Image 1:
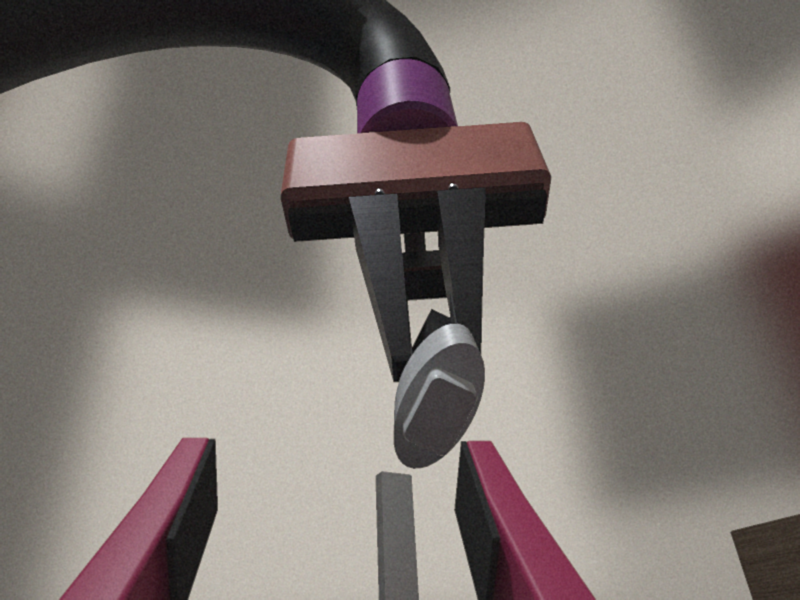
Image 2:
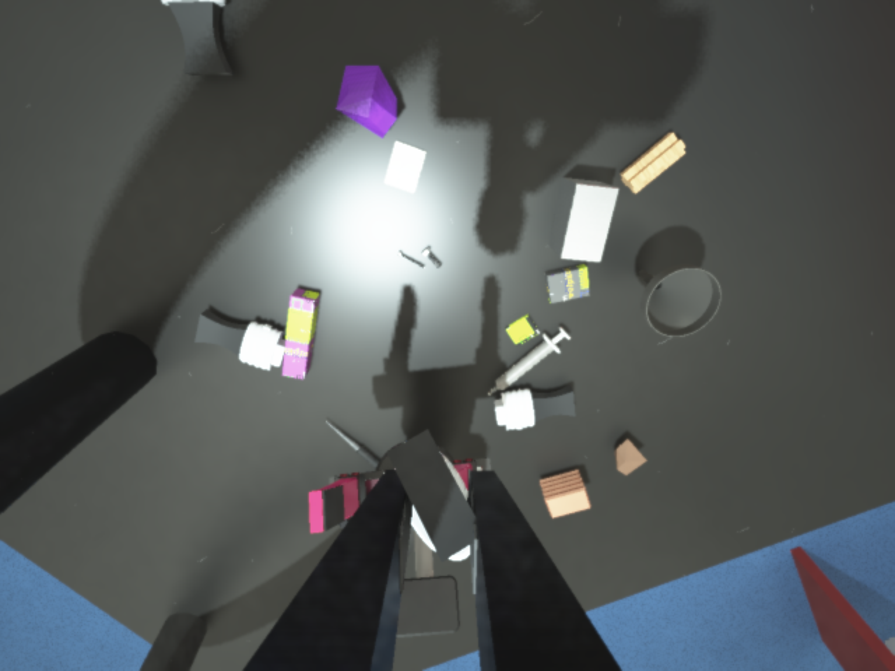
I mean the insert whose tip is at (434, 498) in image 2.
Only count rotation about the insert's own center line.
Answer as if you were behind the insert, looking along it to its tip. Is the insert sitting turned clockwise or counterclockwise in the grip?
counterclockwise
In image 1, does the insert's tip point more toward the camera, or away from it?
toward
